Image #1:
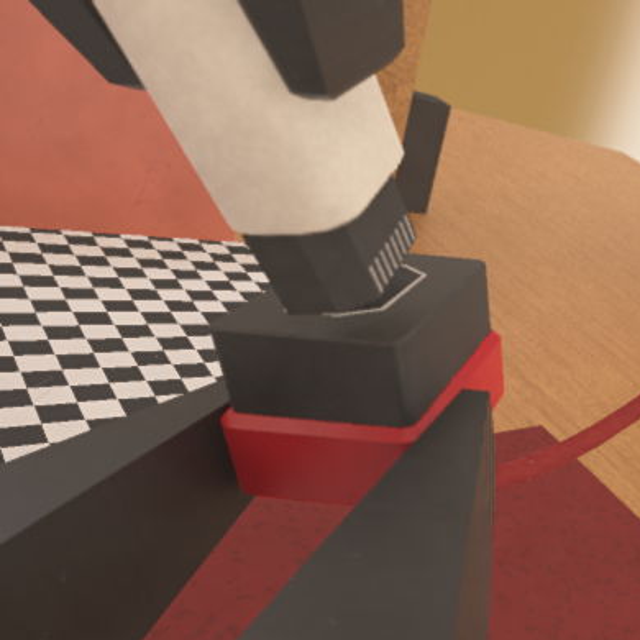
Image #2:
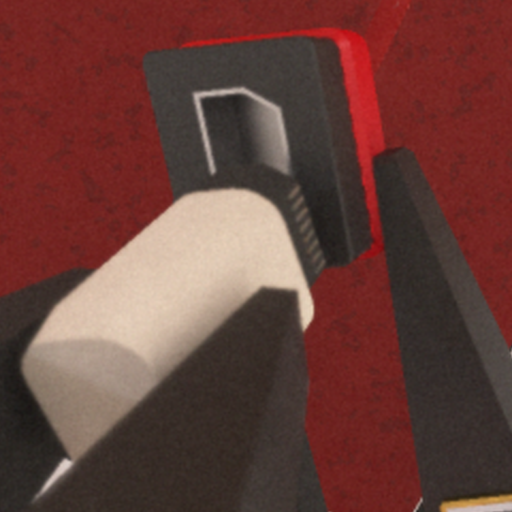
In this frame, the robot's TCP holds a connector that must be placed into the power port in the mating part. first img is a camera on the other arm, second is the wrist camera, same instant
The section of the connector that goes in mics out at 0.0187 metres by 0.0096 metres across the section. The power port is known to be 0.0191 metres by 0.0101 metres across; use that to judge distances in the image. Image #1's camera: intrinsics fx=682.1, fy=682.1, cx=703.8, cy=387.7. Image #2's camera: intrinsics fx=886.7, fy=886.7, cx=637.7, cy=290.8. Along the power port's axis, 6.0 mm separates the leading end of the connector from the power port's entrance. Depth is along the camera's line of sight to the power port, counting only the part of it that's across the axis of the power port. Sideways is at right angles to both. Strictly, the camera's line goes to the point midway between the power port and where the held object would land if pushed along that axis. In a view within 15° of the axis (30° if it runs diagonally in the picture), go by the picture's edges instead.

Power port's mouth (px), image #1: [366, 287]
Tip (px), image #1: [362, 268]
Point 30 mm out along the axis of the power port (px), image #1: [327, 47]
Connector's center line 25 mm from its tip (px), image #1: [260, 55]
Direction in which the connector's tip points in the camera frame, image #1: [0.05, 0.72, 0.70]
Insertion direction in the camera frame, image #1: [-0.08, 0.88, 0.47]
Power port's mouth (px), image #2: [250, 162]
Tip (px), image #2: [279, 226]
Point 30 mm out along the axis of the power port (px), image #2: [143, 191]
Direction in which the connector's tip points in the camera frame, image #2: [0.04, -0.51, 0.86]
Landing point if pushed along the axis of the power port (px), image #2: [294, 218]
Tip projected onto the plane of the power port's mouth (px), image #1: [369, 313]
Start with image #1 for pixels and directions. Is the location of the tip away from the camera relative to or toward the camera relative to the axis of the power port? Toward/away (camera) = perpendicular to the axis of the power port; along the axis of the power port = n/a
Toward
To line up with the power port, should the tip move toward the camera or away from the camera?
Away
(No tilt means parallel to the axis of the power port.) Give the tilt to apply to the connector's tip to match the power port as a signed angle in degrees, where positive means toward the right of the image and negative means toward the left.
-13°
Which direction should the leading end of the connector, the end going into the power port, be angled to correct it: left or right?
left
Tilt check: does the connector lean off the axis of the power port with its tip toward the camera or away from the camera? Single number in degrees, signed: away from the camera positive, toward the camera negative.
11
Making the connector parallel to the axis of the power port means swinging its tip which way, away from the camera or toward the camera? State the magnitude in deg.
Toward, 11 deg
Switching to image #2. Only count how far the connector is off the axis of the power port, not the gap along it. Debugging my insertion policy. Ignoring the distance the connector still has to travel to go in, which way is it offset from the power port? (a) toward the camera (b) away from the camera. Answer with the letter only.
a
